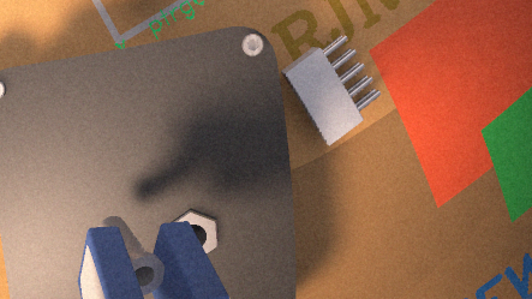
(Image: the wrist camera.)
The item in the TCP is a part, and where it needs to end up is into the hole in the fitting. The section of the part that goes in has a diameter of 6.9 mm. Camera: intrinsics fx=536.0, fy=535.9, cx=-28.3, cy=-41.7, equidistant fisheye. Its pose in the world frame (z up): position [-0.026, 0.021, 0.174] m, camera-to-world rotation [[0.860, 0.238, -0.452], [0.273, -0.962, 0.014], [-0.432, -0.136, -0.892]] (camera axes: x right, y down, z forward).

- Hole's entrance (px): [192, 237]
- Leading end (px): [111, 228]
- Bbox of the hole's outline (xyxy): [178, 224, 206, 250]
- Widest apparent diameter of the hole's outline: 28 px
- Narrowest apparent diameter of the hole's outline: 25 px
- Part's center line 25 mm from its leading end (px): [141, 274]
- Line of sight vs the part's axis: 28°
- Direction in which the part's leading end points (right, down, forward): [0.00, 0.10, 1.00]
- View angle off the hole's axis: 21°
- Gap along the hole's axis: 10.2 mm
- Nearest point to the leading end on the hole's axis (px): [190, 252]
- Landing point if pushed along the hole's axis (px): [119, 215]

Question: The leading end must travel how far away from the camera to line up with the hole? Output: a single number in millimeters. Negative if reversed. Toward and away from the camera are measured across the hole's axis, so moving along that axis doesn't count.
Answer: +0.1

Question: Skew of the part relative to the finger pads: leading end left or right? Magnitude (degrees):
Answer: 0°

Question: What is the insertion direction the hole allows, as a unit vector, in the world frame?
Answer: [0.00, 0.00, -1.00]

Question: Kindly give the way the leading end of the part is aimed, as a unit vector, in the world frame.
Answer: [-0.43, -0.08, -0.90]

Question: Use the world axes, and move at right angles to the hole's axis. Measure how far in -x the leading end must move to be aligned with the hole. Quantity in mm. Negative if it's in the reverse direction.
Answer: -20.2

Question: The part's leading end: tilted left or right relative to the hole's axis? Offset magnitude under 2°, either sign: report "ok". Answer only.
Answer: Left

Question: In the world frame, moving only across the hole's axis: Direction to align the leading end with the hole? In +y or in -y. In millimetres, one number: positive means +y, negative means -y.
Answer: +0.9
